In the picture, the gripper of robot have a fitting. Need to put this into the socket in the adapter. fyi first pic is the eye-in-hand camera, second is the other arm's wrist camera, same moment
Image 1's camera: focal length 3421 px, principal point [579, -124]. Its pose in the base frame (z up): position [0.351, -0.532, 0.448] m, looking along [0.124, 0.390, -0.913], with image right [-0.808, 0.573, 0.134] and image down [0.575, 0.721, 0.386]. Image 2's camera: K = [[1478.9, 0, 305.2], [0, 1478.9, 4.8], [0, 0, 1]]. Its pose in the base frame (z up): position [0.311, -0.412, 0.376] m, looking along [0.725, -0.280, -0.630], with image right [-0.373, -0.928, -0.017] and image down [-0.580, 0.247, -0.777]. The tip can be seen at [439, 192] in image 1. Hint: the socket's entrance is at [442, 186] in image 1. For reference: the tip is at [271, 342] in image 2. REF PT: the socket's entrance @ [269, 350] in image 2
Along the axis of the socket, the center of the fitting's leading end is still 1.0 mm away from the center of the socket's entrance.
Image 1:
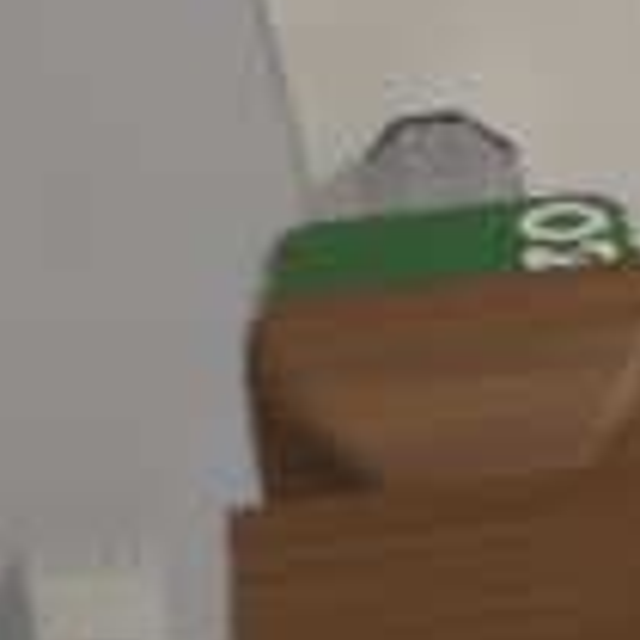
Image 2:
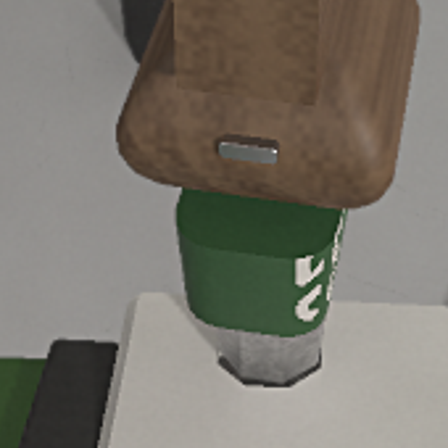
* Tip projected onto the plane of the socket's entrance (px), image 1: [440, 184]
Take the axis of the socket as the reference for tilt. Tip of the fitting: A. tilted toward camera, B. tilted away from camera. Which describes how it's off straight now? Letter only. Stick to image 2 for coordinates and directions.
B
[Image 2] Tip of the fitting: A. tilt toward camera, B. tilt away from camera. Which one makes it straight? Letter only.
A
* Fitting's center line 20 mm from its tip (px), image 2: [273, 193]
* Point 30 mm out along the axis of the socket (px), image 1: [383, 447]
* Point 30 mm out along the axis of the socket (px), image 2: [278, 82]
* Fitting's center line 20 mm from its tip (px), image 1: [461, 349]
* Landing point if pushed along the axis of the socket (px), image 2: [271, 350]
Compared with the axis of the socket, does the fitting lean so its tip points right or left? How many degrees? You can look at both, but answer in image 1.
9° left
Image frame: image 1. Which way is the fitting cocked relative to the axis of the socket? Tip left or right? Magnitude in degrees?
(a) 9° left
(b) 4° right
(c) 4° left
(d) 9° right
a
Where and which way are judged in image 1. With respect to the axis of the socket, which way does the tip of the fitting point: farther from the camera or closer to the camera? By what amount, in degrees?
4° farther
